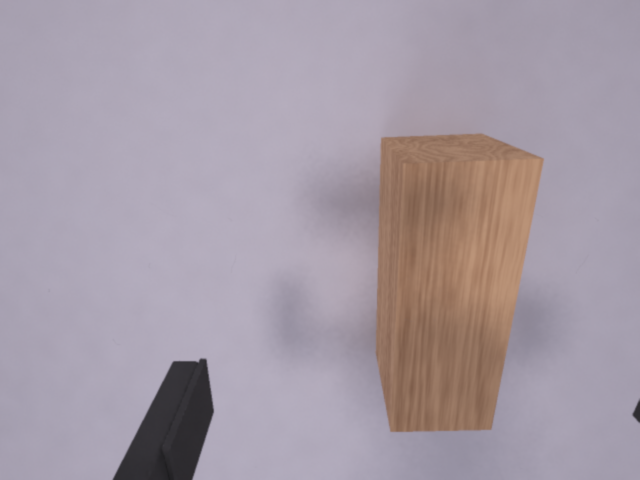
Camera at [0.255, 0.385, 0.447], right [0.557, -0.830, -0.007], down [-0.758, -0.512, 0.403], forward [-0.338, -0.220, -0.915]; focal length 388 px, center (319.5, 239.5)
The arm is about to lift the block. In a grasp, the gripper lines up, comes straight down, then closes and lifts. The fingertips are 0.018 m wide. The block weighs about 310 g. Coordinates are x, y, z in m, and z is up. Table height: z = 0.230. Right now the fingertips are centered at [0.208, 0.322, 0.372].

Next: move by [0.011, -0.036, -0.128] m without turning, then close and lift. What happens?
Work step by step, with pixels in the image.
Open fingertips: [335, 231] and [527, 232]
Their height above the table: 0.013 m
Way in: clear.
The fingers overlap it by 0.051 m from their tips.
Width at the pads: 0.055 m
Once gripped, the pads press on it head-on.
Weight: about 310 g
Center of mass: [436, 283], 0.023 m horizontally from the middle of where it's gripped
The pads can hold that.
Answer: It's held firmly, and lifts cleanly.
